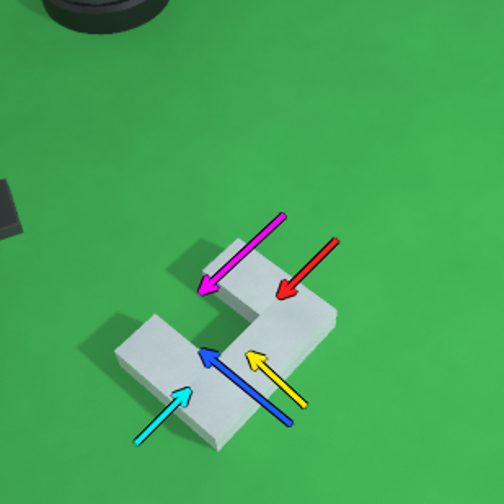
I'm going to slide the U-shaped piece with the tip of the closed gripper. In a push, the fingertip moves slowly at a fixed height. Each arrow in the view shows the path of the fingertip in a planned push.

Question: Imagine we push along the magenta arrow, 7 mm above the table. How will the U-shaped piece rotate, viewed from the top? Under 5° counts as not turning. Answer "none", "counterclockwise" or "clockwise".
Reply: counterclockwise
